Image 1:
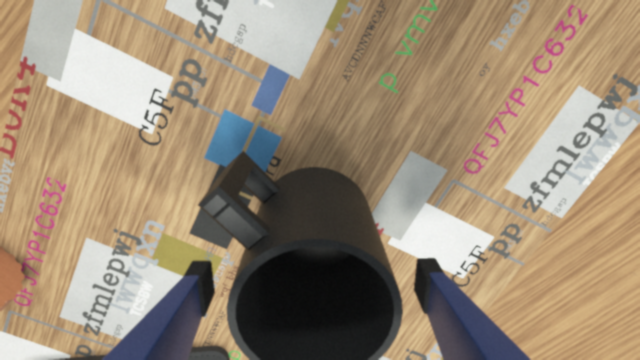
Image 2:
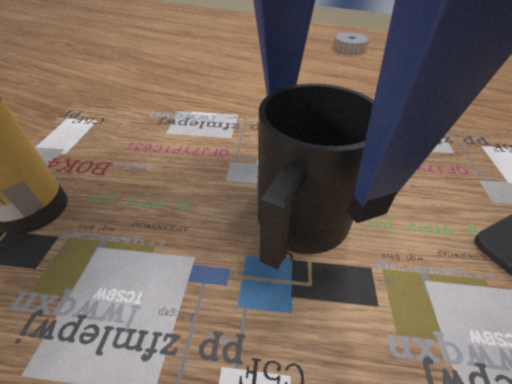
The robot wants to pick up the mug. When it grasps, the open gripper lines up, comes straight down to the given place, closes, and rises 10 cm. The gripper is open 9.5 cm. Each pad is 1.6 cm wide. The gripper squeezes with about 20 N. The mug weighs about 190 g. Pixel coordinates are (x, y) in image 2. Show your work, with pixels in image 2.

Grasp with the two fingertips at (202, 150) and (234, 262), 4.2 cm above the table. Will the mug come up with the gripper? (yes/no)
Way in: clear.
Between the pads: nothing. They close 0.8 cm to the side of it.
Answer: no
